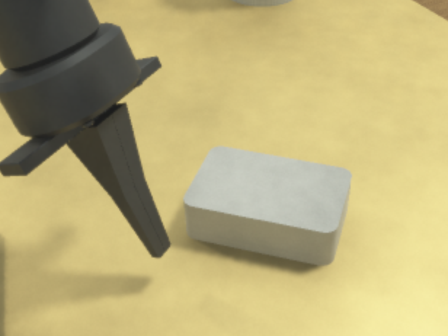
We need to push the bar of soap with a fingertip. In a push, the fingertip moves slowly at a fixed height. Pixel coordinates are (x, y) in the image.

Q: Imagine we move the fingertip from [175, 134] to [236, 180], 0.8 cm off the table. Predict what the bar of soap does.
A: It slides along with almost no turn.

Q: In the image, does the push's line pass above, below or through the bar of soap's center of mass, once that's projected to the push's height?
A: Through it

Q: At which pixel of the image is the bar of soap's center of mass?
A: [269, 202]

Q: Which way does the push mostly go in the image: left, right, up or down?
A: right
